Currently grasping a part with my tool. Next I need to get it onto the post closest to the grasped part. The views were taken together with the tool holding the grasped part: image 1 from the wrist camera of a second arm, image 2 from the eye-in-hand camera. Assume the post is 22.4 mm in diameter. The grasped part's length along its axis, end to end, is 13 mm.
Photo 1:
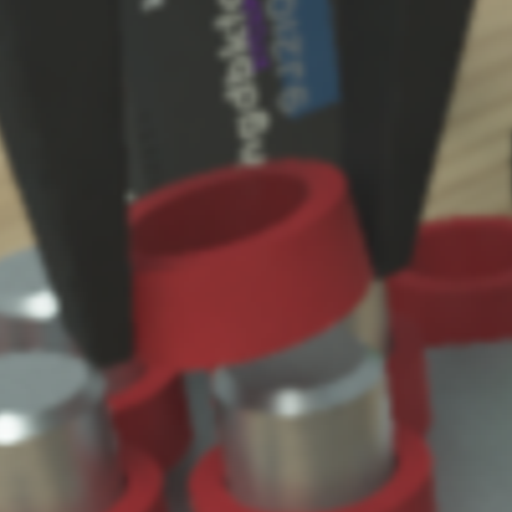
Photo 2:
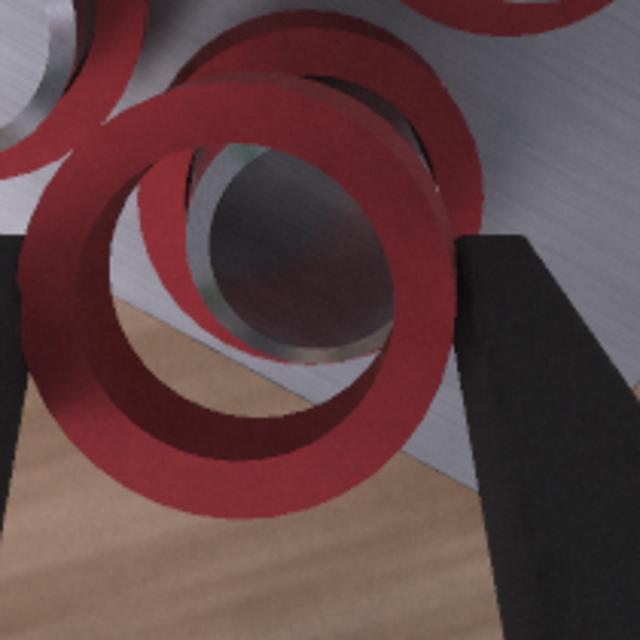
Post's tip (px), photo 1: (296, 359)
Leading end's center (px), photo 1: (249, 309)
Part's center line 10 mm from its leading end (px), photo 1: (226, 237)
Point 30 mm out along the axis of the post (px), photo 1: (265, 142)
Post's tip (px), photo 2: (317, 244)
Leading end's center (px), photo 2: (254, 273)
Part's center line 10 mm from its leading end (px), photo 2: (238, 295)
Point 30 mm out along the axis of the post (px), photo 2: (334, 355)
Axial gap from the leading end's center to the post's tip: 9 mm
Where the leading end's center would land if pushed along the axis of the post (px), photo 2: (253, 244)
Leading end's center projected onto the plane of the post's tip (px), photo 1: (258, 371)
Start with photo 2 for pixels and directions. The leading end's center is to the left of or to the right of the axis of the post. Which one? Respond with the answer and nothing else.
Left
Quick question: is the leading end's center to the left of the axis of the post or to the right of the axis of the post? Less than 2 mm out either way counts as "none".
Left
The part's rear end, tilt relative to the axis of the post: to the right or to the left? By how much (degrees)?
Left, 7.1°
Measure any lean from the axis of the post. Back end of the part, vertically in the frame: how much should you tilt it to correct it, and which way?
5.8°, down
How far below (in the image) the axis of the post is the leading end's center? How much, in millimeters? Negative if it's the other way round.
0
